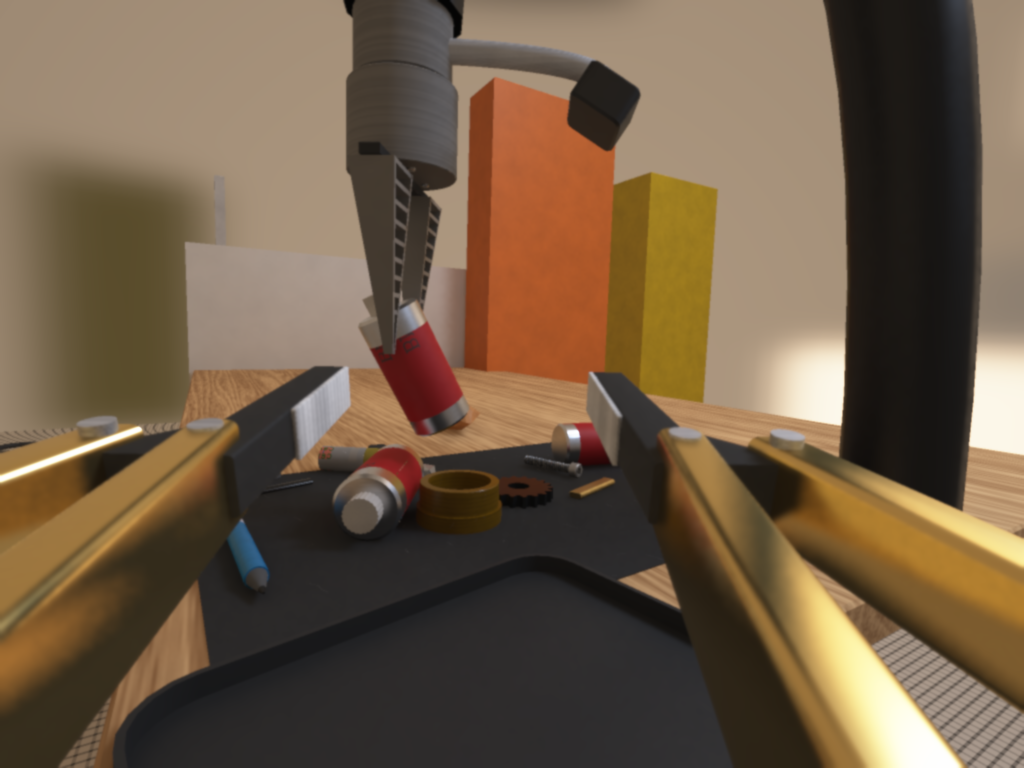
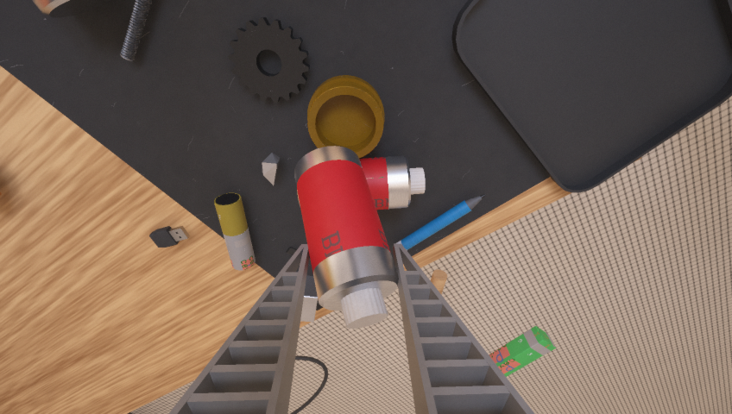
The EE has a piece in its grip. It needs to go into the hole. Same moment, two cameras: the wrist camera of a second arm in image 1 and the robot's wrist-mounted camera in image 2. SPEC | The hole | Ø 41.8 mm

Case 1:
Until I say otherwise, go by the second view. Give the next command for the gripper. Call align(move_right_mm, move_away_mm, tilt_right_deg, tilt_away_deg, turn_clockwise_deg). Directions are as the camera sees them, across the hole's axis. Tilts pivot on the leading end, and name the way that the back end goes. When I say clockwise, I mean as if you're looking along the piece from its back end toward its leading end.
align(9.3, -15.0, -16, -23, 0)
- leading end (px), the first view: [443, 421]
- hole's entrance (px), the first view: [459, 480]
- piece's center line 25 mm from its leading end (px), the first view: [427, 389]
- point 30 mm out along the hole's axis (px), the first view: [460, 435]
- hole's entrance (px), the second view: [345, 125]
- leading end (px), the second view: [327, 167]
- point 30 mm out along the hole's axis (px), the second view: [345, 141]
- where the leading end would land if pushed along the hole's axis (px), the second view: [330, 144]
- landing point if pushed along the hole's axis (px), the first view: [442, 474]
